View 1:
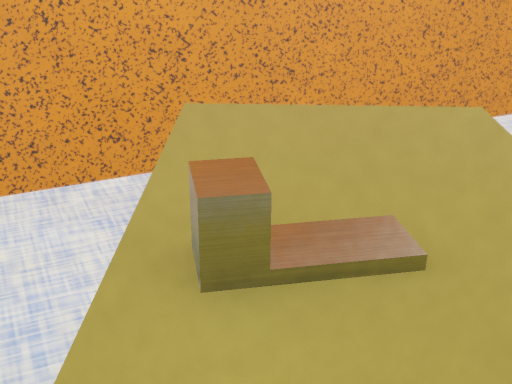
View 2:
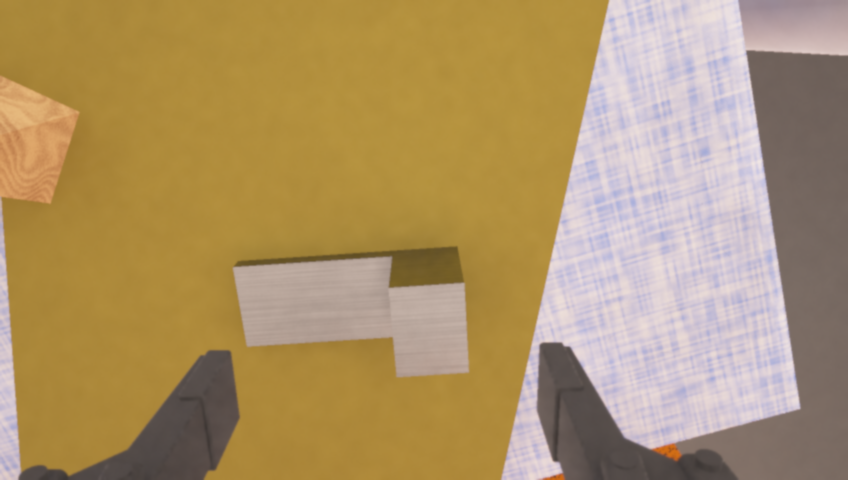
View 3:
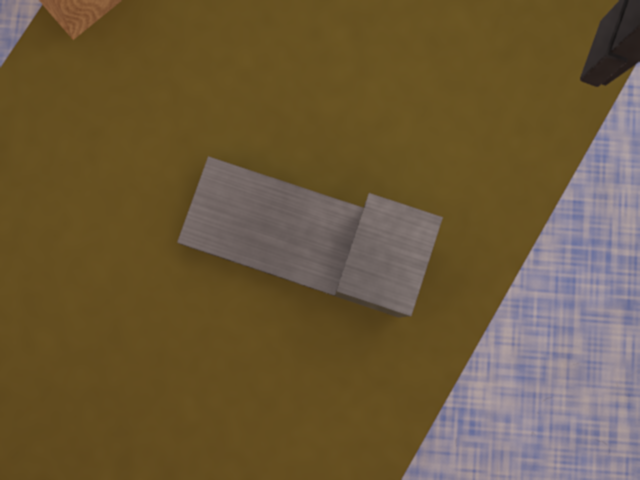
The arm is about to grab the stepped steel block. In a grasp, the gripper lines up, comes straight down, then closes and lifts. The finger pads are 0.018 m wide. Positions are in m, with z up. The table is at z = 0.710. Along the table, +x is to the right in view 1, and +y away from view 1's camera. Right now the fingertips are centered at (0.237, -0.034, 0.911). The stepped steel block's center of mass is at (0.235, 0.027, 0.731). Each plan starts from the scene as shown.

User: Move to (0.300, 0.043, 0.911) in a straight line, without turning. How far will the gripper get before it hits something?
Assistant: All the way

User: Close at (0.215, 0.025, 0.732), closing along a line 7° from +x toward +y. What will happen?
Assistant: It's held firmly, and lifts cleanly.

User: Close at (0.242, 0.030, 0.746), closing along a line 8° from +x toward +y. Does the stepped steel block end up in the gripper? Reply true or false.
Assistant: false

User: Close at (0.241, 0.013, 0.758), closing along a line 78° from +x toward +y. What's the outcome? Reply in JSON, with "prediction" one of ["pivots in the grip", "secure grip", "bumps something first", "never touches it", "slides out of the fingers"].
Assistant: {"prediction": "slides out of the fingers"}

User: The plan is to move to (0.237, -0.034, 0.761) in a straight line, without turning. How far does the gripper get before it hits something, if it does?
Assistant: All the way

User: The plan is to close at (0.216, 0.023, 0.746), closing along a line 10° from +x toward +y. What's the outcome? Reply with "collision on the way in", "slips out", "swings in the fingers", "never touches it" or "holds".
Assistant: holds

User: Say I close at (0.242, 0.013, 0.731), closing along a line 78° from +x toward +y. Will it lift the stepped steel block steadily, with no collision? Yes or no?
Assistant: No

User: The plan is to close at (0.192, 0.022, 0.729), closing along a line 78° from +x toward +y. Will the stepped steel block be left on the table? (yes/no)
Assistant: yes

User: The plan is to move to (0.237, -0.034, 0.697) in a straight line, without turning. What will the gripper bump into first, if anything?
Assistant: The table

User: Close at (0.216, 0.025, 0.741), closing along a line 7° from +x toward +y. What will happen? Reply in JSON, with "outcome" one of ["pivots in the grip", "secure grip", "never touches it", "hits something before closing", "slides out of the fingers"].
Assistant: {"outcome": "secure grip"}

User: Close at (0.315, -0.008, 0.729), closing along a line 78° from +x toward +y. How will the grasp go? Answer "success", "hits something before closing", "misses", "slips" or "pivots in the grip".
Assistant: misses

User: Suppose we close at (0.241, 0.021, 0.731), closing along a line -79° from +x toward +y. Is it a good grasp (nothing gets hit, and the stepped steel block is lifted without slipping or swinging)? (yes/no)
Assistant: yes

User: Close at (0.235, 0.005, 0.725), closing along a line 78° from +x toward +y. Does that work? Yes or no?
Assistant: No

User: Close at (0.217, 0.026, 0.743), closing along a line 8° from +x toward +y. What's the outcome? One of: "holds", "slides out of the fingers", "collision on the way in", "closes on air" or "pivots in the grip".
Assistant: holds
